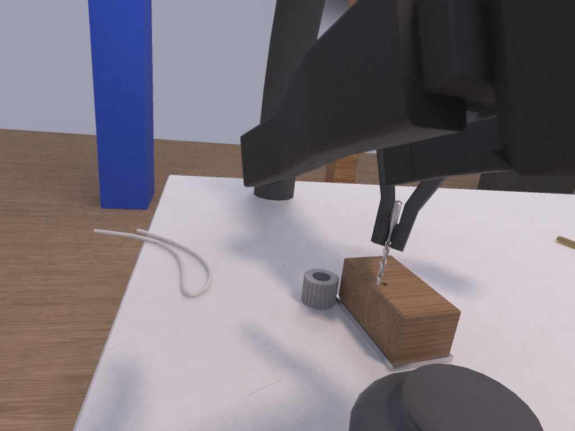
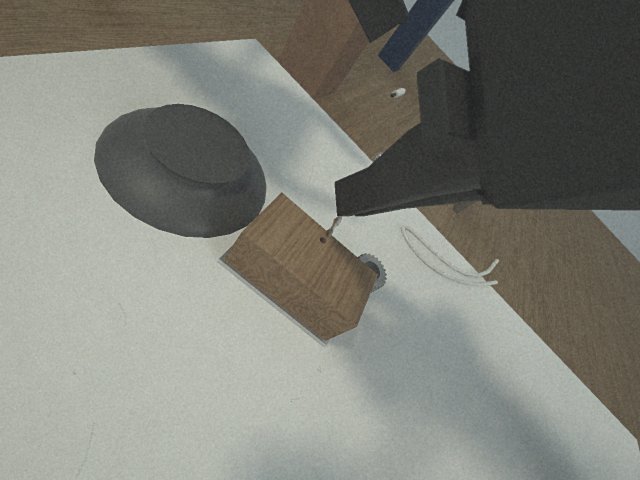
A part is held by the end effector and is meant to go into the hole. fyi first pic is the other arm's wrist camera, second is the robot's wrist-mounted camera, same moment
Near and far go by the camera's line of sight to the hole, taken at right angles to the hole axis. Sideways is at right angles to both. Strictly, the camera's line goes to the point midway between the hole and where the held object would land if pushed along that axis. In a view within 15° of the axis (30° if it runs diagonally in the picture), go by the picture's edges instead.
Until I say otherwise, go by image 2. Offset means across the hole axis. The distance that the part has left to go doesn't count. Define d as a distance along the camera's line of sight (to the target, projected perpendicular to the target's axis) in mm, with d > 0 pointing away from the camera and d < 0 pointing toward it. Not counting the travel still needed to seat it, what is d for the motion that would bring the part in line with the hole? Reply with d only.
-5.1

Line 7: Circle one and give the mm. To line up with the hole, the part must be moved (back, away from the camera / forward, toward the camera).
Forward, toward the camera, 5.1 mm

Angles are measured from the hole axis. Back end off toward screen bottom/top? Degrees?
Toward screen top, 10°
